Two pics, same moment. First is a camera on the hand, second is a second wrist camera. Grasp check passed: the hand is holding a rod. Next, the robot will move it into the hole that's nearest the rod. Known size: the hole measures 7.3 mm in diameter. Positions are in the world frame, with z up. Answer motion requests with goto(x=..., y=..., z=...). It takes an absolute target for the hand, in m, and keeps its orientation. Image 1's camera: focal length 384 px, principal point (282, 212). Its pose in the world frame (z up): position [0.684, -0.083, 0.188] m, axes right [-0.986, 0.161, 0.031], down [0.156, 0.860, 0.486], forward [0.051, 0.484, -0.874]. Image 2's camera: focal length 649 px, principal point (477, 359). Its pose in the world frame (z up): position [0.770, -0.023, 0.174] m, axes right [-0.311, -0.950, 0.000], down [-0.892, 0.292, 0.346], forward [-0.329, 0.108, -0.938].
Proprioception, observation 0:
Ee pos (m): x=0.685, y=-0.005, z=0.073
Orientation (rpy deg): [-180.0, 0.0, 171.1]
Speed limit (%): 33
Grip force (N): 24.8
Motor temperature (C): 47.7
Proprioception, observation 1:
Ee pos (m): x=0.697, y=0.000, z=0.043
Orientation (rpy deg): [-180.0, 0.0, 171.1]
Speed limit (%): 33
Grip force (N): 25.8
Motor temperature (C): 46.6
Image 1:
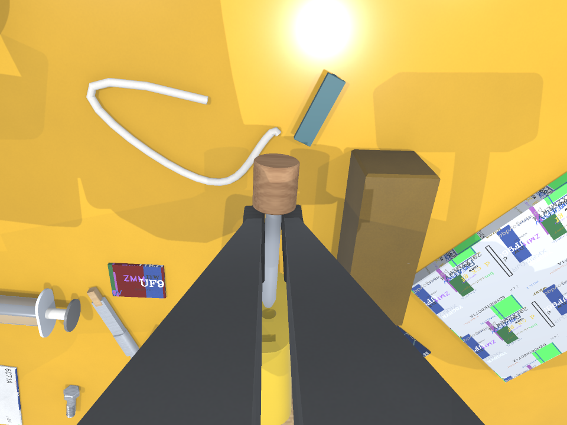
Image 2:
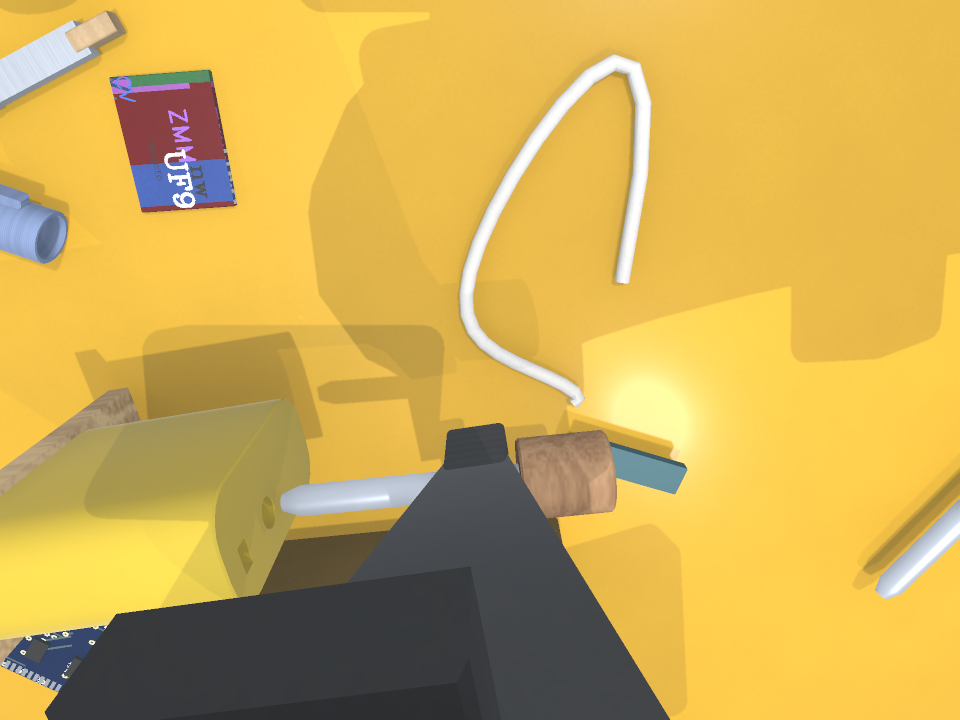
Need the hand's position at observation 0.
x=0.685, y=-0.005, z=0.073

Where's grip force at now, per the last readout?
25.8 N

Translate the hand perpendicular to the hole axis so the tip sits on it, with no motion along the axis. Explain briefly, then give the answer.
Now at x=0.697, y=0.000, z=0.043
Move by x=0.000, y=0.000, z=0.003
x: 0.697 + 0.000 = 0.697
y: 0.000 + 0.000 = 0.000
z: 0.043 + 0.003 = 0.046
Final answer: goto(x=0.697, y=0.000, z=0.046)
